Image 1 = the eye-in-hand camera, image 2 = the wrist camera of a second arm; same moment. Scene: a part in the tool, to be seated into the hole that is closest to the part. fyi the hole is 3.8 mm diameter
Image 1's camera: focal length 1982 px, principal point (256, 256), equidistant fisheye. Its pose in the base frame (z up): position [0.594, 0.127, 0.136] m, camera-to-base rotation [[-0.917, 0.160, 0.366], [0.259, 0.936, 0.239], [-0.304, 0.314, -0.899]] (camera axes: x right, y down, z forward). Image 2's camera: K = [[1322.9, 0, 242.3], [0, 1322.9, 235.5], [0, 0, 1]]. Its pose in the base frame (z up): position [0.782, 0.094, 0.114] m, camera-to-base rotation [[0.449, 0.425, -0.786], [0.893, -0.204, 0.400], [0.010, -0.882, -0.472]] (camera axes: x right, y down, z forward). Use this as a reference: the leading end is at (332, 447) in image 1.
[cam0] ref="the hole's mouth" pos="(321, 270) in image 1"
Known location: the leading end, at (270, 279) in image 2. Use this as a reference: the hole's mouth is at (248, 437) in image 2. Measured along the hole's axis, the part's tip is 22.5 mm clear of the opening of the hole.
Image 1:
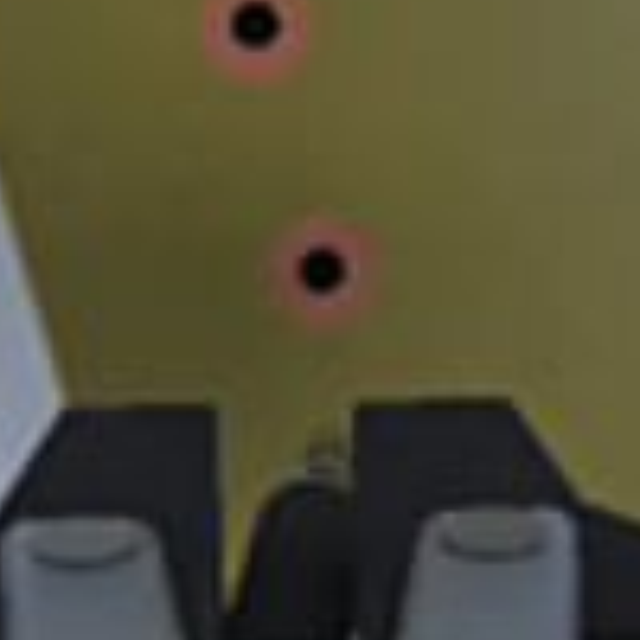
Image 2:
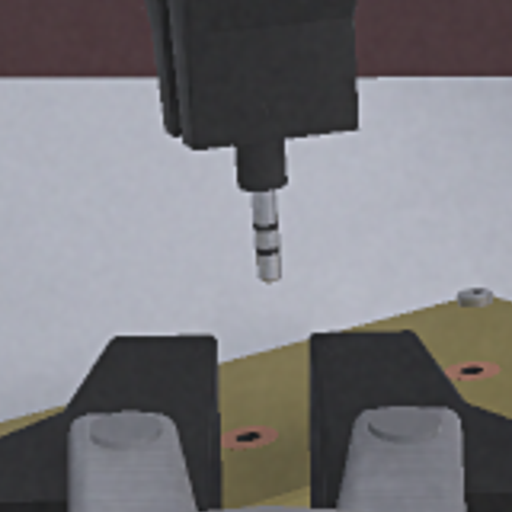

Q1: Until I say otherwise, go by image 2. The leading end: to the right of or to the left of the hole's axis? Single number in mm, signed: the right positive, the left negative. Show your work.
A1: Leading end at (270, 279), hole at (248, 437)
Gap along the axis ≈ 22.5 mm
Pushed straight in, it lands at (289, 428)
Its miss has a component of 42.3 px to the right
Scale that way ≈ 6.9 px/mm
Offset = 42.3 / 6.9 = 6.1 mm
So: 6.1

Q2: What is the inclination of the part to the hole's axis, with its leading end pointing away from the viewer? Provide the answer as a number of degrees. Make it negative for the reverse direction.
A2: 6

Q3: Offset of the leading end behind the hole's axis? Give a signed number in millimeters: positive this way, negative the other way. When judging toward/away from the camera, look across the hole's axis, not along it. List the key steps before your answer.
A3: Image 2: leading end at (270, 279), hole at (248, 437)
Image 1: leading end at (332, 447), hole at (321, 270)
Let g be the gap along the axis, d the offset away from image 2's camera, and s the offset to the right in image 2
s ≈ 6.1 mm
In image 2 it looks 21.5 mm out along the axis: 0.94 g + 0.35 d - 0.01 s = 21.5
In image 1 it looks -0.4 mm across the axis (right is positive): 0.97 d - 0.26 s = -0.4
Solving: g = 22.5 mm, d = 1.2 mm
So: 1.2

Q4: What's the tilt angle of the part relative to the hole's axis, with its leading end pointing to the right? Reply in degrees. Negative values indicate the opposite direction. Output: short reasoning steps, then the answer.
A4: Leading end at (270, 279)
10 mm back along its center line: (264, 212)
If it were straight, that would be at (261, 210)
The difference has a component of 3.1 px to the right
At about 7.15 px/mm, that's 3.1 / 7.15 = 0.4 mm
Its rear end leans asin(0.4 / 10) = 2° that way, so its leading end points to the left
So: -2
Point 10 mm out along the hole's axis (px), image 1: (325, 306)
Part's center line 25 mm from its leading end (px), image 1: (293, 612)
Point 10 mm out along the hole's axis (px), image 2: (239, 371)
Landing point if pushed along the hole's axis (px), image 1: (323, 348)

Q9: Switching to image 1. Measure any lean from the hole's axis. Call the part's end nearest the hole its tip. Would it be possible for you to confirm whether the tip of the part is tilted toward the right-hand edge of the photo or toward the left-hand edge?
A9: It is tilted toward the right-hand edge.

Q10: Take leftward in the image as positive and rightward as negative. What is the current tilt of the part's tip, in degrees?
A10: -7°
